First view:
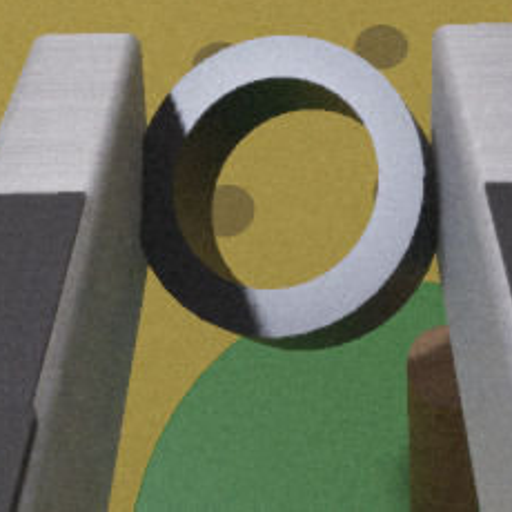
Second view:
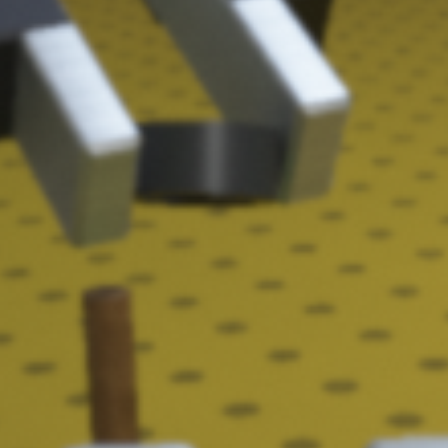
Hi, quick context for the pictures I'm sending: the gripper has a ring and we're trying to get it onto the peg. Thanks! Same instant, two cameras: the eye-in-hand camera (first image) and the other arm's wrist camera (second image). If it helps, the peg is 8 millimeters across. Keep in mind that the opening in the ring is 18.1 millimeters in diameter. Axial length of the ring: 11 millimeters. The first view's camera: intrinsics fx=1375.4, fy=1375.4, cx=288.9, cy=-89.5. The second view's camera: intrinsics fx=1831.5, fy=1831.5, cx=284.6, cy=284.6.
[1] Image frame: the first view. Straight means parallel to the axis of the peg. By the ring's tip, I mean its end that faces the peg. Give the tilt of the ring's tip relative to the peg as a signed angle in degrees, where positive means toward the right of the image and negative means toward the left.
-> +11°
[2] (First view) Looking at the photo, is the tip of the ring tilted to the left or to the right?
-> To the right.
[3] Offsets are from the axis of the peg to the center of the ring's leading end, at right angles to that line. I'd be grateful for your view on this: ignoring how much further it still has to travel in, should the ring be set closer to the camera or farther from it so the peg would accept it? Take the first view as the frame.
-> closer
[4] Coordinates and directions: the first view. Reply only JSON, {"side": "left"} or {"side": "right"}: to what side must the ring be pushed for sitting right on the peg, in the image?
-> {"side": "right"}
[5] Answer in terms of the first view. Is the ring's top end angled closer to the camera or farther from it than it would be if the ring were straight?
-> It's angled closer to the camera.
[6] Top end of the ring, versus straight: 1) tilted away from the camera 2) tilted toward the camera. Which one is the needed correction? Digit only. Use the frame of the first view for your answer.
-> 1
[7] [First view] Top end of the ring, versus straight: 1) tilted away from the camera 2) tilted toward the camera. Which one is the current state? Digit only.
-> 2
